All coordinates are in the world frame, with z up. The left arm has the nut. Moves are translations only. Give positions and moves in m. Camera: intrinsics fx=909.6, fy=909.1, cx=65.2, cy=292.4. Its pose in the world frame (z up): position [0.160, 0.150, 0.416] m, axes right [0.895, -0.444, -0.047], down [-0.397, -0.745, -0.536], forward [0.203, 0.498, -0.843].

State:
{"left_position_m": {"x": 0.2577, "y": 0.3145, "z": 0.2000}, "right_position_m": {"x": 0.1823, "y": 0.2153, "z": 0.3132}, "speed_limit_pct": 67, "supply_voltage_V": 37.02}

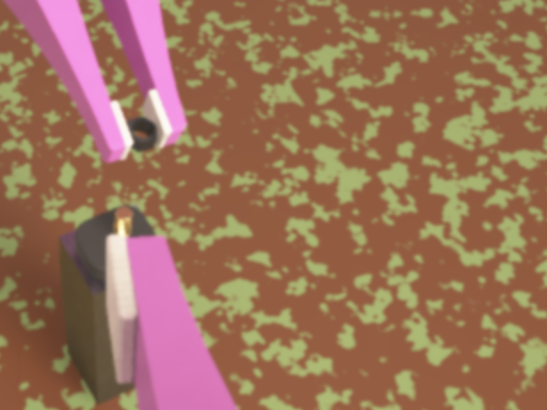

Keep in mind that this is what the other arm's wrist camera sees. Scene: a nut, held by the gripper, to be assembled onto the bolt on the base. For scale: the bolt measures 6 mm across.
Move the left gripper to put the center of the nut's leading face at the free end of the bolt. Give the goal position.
{"x": 0.2546, "y": 0.3180, "z": 0.1600}

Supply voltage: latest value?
37.02 V

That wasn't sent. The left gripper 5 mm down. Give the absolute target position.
{"x": 0.2577, "y": 0.3145, "z": 0.1950}
